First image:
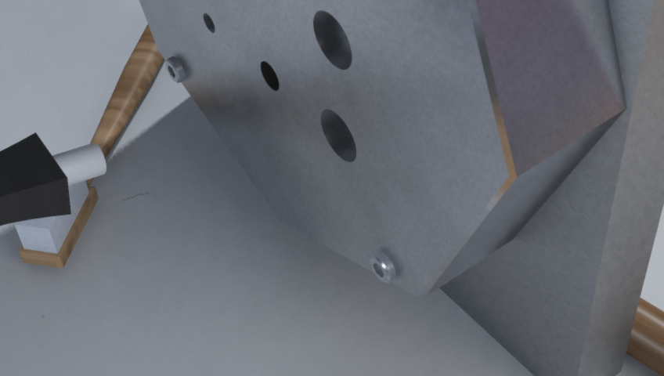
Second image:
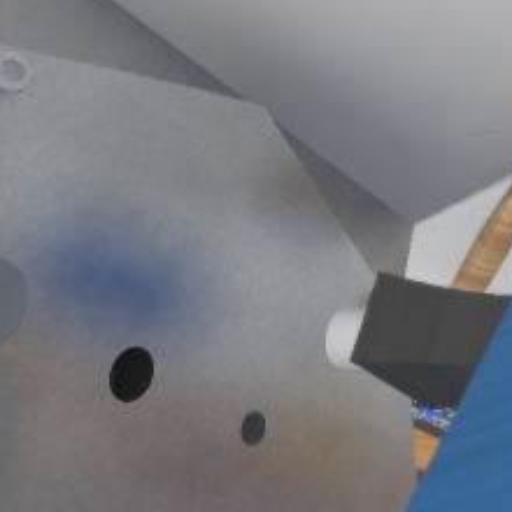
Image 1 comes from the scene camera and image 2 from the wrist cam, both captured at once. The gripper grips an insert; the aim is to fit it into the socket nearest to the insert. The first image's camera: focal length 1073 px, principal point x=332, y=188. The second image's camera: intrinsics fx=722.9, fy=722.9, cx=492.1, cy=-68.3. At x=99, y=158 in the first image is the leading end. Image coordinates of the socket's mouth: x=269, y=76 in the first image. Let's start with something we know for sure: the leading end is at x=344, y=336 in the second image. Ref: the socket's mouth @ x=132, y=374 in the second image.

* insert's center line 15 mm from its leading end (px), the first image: x=23, y=182
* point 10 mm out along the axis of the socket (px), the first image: x=228, y=97
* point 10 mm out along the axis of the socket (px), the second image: x=178, y=365
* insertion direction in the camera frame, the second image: [-0.82, 0.38, 0.43]
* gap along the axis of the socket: 38.2 mm
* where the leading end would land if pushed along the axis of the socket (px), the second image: x=143, y=375
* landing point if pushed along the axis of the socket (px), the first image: x=265, y=73
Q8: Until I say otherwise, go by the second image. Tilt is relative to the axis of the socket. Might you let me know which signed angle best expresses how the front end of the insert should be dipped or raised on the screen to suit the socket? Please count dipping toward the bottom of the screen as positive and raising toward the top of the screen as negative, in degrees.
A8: +10°
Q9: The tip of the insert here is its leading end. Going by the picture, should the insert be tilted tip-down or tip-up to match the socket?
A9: tip-down
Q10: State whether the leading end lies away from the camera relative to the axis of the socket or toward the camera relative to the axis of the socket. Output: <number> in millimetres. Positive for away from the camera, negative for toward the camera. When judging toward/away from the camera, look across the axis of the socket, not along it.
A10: +1.7
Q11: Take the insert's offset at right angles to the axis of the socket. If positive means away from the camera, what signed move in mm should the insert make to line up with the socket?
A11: -1.7 mm
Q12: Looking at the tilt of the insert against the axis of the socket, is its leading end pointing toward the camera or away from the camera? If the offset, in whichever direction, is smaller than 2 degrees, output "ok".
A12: ok
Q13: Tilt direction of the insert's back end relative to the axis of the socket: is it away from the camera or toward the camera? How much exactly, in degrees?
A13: toward, 1 degree
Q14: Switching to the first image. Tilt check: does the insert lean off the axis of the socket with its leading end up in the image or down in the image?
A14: down
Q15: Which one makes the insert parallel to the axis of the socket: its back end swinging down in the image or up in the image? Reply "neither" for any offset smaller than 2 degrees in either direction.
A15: down
